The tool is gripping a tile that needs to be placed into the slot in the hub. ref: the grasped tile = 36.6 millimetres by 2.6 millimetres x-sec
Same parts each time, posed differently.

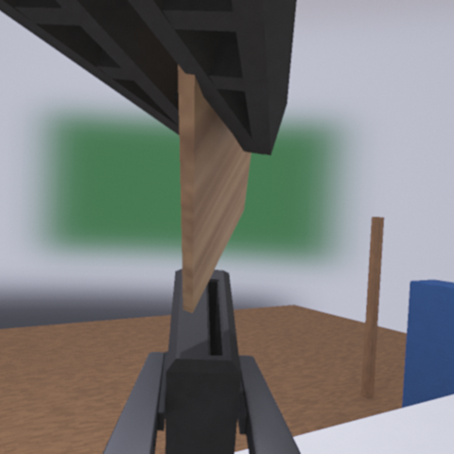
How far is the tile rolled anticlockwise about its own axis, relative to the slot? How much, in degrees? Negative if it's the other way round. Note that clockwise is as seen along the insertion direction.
-22.5

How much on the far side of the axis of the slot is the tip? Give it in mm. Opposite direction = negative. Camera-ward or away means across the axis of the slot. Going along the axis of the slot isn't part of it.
3.8

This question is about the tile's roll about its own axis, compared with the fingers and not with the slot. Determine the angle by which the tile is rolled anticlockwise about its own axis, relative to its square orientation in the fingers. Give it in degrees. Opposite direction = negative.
2.4

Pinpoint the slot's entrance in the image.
(214, 312)

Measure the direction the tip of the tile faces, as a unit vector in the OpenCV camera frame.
[0.02, 0.62, 0.79]

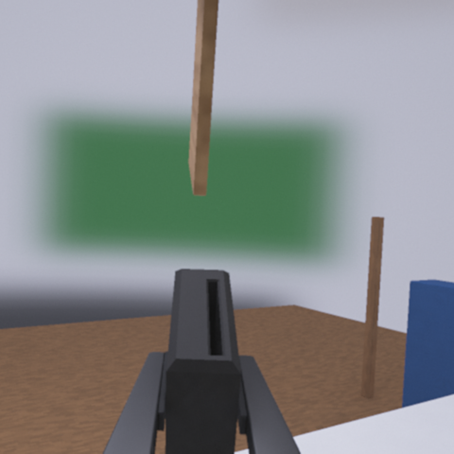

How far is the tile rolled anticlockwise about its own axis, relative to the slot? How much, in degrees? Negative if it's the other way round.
2.2

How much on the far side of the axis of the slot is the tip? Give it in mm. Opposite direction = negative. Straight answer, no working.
-4.9

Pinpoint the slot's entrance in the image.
(214, 312)

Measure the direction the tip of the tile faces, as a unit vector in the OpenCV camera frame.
[-0.05, 0.95, 0.30]

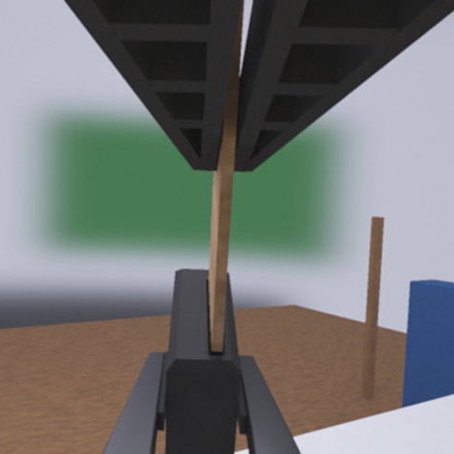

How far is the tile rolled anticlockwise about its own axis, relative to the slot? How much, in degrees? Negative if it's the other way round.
0.0

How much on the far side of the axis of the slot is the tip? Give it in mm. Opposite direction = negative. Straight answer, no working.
0.0

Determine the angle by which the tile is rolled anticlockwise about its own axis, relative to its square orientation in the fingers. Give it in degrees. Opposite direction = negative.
0.0

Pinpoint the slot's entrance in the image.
(214, 312)

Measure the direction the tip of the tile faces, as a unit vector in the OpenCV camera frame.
[-0.02, 0.92, 0.40]

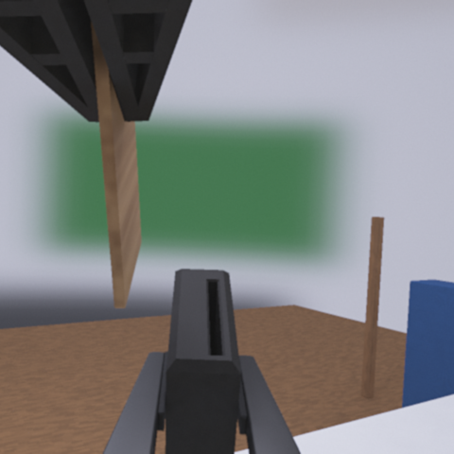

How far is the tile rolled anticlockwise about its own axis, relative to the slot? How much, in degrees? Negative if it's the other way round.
0.0

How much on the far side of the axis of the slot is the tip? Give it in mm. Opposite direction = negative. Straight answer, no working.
0.7

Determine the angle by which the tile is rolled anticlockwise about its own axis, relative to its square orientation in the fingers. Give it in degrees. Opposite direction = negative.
0.0

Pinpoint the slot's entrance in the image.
(214, 312)

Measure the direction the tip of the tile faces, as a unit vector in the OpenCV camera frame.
[0.02, 0.92, 0.39]
